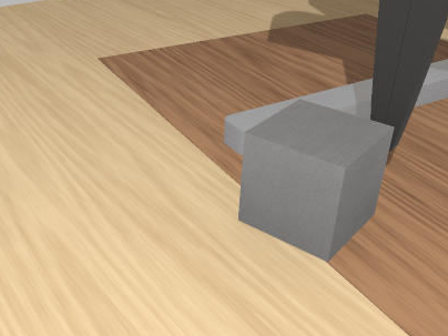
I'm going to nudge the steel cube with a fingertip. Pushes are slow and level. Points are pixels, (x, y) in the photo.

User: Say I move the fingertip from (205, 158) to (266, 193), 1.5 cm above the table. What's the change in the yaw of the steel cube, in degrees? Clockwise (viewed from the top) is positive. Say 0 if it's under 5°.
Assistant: -27
